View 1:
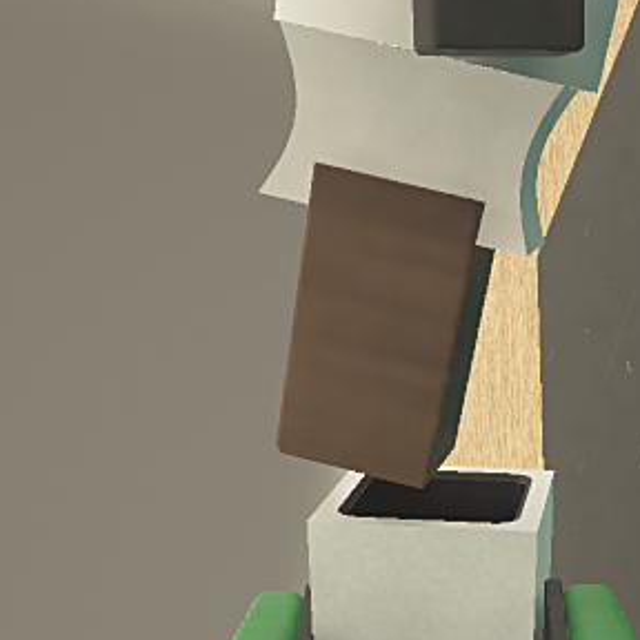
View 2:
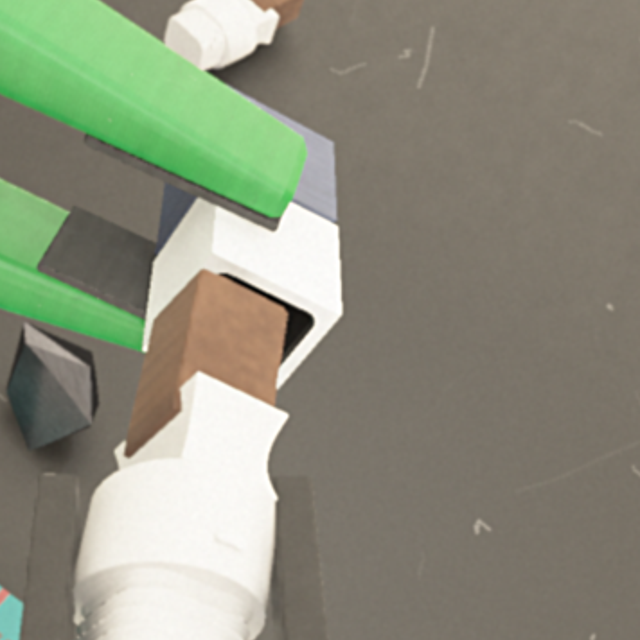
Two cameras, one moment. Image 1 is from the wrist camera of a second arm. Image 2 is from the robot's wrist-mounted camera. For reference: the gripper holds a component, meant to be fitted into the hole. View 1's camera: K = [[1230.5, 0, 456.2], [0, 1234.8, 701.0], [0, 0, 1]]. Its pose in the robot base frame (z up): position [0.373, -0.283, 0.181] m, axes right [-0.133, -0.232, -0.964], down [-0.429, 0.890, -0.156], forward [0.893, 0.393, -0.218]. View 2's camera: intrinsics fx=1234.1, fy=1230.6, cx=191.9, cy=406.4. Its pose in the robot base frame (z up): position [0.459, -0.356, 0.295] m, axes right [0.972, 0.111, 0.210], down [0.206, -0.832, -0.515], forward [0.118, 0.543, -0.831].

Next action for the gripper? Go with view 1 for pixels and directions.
Swing the component's back end 11° left, pivoting on its leading end. Twist it 2° counterclockwise, as seen from its back end. Shift the component 6.3 mm right and 4.9 mm farther from the camera. Then push it straight in.
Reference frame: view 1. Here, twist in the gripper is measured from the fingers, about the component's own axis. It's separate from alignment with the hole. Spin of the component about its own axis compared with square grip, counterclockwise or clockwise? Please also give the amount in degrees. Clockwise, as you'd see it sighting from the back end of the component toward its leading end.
Clockwise, 29°
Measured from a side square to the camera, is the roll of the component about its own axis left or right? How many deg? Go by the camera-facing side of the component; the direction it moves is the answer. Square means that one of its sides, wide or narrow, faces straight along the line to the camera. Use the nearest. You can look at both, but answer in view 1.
Left, 11°
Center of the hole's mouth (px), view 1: (438, 493)
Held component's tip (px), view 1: (368, 452)
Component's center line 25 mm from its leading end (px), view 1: (421, 144)
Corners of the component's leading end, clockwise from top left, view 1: (277, 452), (319, 419), (450, 453), (422, 489)
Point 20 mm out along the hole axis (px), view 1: (438, 266)
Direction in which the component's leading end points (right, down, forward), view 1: [-0.20, 0.87, 0.45]
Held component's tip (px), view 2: (219, 313)
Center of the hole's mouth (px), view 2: (239, 332)
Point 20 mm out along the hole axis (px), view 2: (234, 434)
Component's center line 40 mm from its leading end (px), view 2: (170, 582)
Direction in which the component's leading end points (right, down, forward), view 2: [0.15, -0.80, 0.58]
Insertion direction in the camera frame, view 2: [0.06, -0.69, 0.72]
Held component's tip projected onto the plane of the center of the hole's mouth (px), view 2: (221, 288)
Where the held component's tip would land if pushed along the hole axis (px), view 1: (369, 509)
